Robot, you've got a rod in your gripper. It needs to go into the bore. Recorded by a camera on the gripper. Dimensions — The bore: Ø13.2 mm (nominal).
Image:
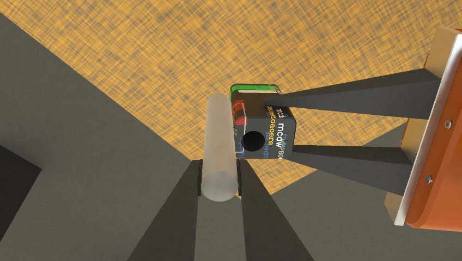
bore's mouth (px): (253, 141)
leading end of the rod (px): (219, 104)
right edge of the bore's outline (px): (264, 139)
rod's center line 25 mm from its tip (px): (219, 126)
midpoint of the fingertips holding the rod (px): (219, 163)
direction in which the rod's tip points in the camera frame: [-0.03, -0.46, 0.89]
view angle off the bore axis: 30 deg
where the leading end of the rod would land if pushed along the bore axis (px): (219, 102)

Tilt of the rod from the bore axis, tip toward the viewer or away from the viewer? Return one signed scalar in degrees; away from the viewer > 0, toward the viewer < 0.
0

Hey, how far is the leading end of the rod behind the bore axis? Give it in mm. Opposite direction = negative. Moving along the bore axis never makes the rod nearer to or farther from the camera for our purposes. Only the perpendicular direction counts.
-26.3

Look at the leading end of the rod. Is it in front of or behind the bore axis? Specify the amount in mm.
26.3 mm in front

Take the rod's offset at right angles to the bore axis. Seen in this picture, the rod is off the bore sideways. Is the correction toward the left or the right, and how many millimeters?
Toward the right, 14.7 mm

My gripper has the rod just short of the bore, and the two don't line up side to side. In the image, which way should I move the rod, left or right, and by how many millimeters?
Right, 14.7 mm
